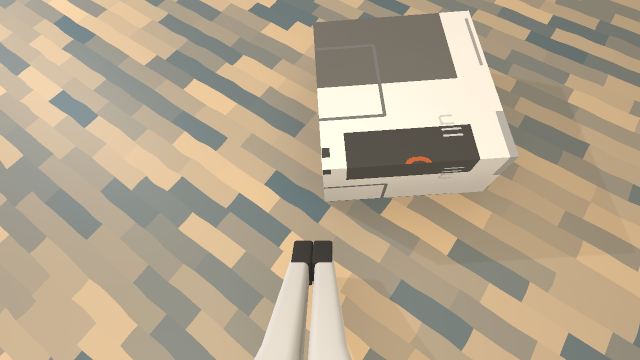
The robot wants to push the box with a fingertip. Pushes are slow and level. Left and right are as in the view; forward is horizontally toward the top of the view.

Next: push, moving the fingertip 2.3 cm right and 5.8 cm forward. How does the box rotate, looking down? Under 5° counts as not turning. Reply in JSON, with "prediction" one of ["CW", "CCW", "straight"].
{"prediction": "CW"}

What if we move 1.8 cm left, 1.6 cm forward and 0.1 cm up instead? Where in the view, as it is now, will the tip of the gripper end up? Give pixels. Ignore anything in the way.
[275, 217]
